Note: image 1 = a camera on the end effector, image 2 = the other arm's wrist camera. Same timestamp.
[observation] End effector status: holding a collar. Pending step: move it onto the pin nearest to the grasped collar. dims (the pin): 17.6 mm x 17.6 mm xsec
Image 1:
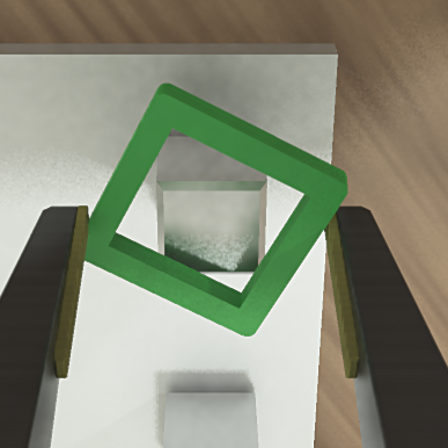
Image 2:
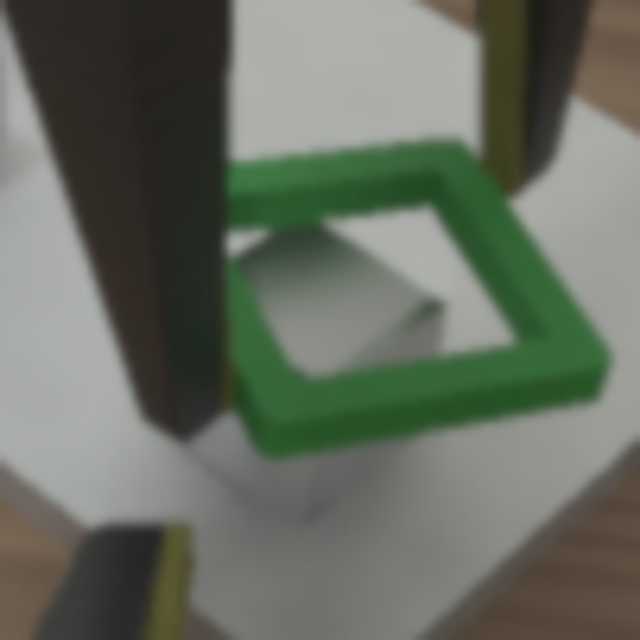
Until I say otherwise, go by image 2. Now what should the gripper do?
Swing the collar's back end 4 degrees left and 4 degrees closer to the camera, pivoting on its leading end. Turn it 27 degrees counterclockwise, as seen from its back end. Shift the collar 4.8 mm left and 3.2 mm farther from the camera. Then slide it straight on.
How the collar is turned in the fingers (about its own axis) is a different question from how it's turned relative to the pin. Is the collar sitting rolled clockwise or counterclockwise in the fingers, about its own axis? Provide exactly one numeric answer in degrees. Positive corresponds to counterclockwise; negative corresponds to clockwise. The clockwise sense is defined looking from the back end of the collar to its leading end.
-27
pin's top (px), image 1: (211, 232)
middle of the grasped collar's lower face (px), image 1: (210, 207)
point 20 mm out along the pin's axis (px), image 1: (212, 305)
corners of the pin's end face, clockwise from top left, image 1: (163, 190), (260, 190), (258, 272), (165, 272)
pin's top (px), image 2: (310, 292)
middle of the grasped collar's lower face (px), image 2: (364, 307)
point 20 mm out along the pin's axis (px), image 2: (330, 114)
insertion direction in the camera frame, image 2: [-0.14, 0.70, 0.70]
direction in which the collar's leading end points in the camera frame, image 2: [-0.21, 0.74, 0.64]
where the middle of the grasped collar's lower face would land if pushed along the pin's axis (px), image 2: (362, 324)
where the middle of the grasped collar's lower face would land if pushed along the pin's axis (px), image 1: (210, 201)
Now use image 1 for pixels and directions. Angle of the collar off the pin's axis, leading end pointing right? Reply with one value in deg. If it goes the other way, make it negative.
+5
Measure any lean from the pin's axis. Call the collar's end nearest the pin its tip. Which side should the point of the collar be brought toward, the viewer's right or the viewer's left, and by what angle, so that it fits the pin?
The viewer's left, 5°
